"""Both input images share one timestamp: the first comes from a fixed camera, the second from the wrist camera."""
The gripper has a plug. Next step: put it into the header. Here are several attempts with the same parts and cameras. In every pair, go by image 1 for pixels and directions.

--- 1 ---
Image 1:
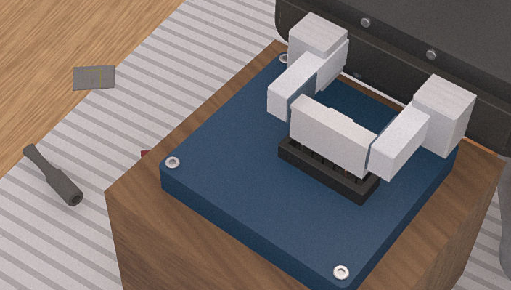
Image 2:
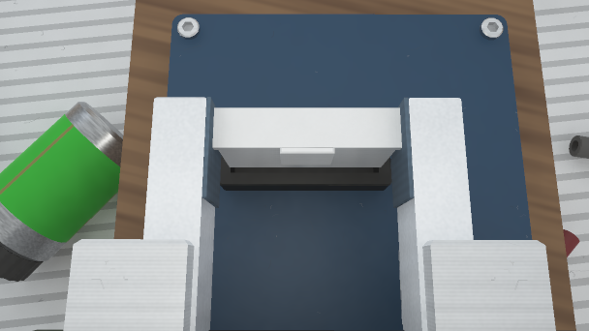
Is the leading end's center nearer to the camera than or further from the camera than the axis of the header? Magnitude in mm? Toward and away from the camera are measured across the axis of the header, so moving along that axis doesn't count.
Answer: 0 mm
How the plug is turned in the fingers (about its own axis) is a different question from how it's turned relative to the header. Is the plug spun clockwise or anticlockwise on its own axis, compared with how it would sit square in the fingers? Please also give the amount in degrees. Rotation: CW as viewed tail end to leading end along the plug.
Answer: 0.0°
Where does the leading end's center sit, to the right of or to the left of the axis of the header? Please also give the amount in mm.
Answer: 0 mm

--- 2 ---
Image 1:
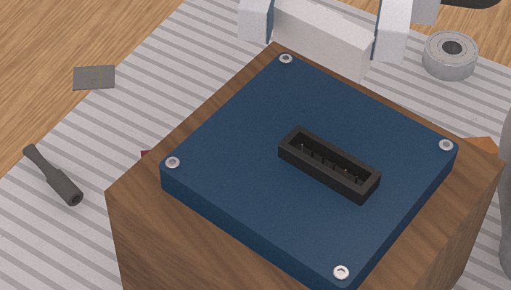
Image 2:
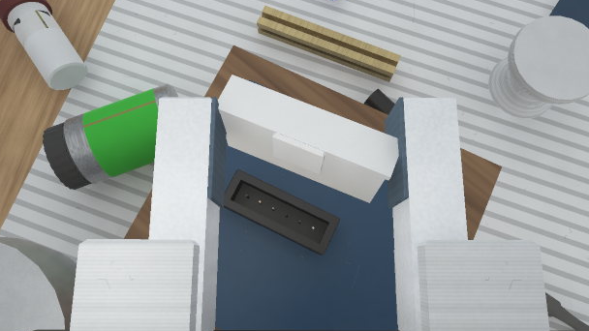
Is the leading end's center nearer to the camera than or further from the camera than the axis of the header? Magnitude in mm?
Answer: 4 mm nearer
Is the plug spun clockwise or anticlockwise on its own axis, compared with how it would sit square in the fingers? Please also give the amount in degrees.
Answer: 22.9° clockwise
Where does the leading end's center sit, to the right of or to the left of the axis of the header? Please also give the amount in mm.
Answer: 9 mm left
